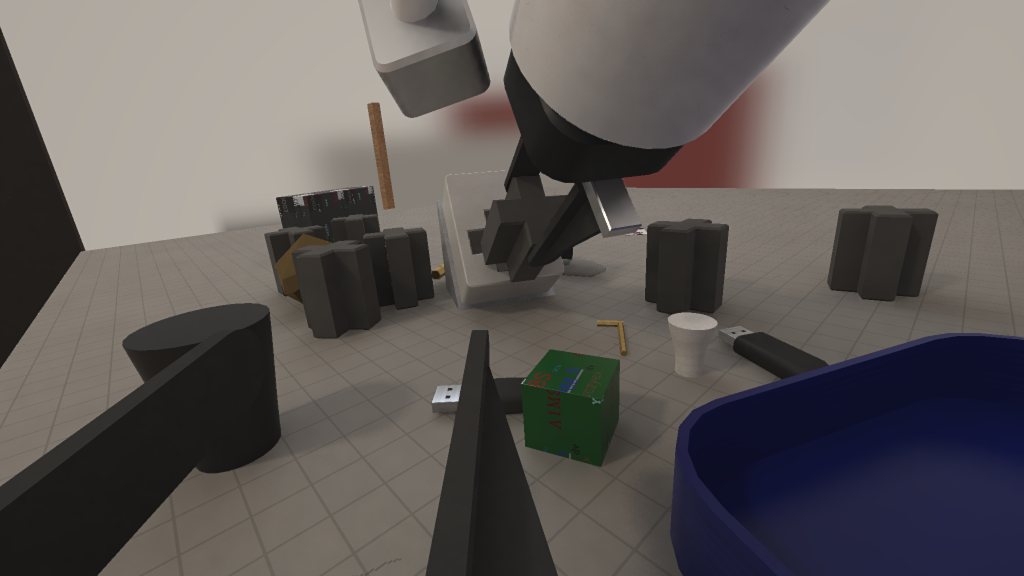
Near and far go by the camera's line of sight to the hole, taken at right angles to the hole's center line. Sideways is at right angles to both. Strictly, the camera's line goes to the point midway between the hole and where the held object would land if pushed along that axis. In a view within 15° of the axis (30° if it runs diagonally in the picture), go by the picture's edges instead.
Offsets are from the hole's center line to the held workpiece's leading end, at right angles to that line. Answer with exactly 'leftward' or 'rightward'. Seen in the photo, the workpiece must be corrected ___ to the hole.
leftward
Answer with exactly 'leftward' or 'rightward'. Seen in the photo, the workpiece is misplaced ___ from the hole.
rightward
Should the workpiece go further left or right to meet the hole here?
left
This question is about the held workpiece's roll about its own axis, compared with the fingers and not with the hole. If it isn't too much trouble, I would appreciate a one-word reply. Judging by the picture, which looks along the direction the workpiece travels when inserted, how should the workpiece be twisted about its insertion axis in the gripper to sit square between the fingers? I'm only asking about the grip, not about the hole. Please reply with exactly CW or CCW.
CCW
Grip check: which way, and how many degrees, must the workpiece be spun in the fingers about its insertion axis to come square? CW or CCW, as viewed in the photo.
CCW 4.1°
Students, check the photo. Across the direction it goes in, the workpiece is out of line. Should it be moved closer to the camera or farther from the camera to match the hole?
Farther
